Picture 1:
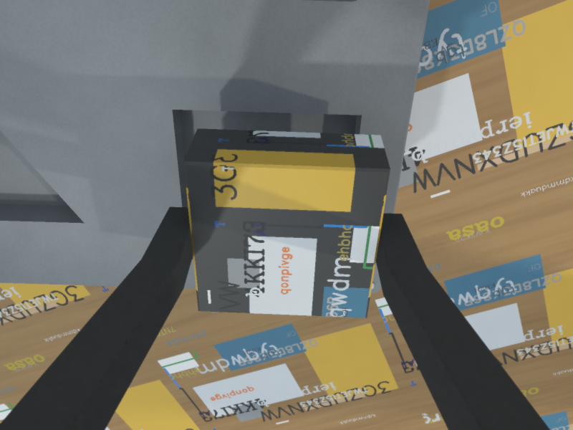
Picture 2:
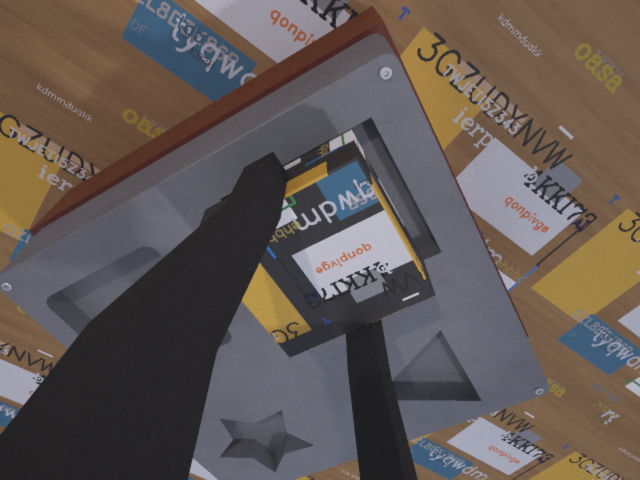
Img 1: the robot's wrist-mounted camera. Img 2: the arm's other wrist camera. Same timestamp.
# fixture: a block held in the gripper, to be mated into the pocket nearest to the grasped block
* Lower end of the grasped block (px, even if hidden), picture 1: (286, 207)
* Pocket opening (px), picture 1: (266, 193)
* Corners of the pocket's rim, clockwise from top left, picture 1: (172, 109), (361, 115), (345, 263), (187, 259)
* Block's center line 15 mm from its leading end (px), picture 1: (285, 233)
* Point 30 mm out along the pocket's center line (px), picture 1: (262, 242)
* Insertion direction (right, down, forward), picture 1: [0.01, -0.55, 0.84]
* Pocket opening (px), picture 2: (334, 226)
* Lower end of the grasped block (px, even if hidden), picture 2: (318, 233)
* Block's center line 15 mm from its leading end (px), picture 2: (318, 257)
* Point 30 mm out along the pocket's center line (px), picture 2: (336, 271)
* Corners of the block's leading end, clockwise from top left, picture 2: (208, 209), (350, 131), (420, 256), (292, 314)
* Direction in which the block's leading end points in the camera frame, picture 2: [-0.02, -0.53, 0.85]
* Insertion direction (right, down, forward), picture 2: [0.00, -0.53, 0.85]
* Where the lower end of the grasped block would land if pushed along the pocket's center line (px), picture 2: (318, 215)
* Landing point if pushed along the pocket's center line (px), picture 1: (287, 187)

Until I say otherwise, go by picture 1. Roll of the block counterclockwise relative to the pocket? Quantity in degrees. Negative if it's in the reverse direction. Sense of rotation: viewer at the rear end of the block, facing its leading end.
0

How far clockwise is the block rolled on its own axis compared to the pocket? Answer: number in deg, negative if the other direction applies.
0

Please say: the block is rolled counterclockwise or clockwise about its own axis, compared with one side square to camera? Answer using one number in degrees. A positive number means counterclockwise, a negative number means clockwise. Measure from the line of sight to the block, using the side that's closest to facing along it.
1

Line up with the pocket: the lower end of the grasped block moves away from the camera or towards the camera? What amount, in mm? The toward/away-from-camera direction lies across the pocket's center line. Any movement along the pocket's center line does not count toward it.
3.3 mm away

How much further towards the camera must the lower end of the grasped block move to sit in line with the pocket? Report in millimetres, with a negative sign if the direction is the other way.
-3.3

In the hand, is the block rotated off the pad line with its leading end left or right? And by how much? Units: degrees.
1° right

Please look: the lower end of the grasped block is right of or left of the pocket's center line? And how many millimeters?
7.4 mm right

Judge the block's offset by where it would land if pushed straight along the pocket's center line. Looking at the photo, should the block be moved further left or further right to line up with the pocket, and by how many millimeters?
Further left, 7.4 mm

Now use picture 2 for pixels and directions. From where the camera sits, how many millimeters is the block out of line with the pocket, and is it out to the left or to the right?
6.2 mm, to the left

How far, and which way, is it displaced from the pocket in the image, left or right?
6.2 mm left
